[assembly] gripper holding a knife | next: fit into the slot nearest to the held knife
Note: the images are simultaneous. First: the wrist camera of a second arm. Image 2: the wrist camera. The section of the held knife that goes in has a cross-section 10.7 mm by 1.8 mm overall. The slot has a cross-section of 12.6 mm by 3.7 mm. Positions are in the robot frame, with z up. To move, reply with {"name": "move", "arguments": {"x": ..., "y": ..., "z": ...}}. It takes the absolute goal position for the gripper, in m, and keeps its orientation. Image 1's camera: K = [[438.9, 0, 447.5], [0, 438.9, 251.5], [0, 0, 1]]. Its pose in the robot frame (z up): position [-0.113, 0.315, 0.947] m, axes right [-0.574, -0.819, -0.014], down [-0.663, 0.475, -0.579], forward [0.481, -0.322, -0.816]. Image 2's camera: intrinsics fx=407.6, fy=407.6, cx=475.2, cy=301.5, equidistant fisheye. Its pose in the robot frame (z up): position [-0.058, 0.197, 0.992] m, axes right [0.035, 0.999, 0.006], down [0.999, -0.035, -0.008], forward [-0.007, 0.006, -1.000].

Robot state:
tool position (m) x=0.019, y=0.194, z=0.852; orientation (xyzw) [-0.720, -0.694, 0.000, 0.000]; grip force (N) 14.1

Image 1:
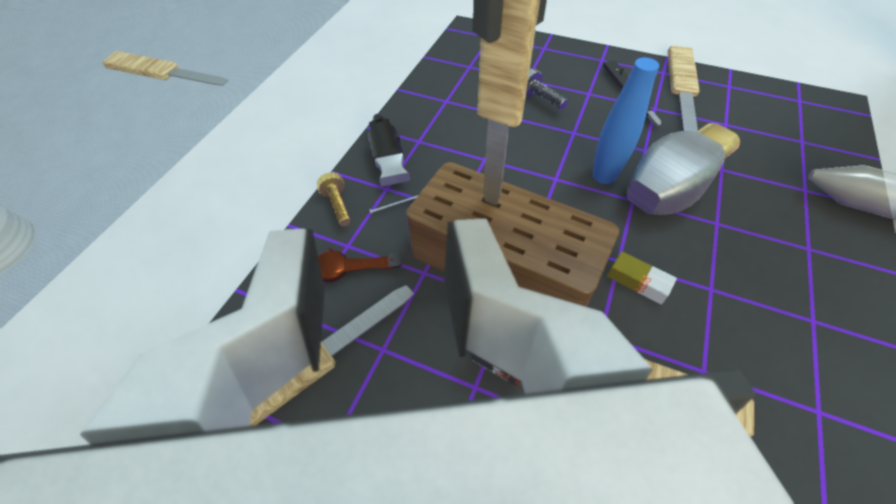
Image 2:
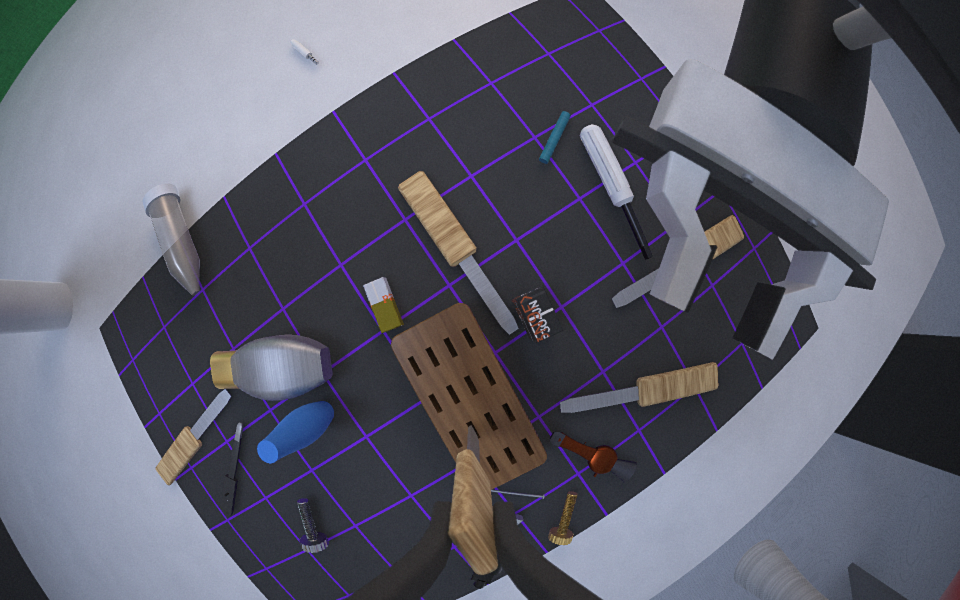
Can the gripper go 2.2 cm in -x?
{"name": "move", "arguments": {"x": -0.003, "y": 0.194, "z": 0.852}}

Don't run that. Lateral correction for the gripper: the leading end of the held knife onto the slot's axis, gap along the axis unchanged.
{"name": "move", "arguments": {"x": 0.019, "y": 0.194, "z": 0.852}}
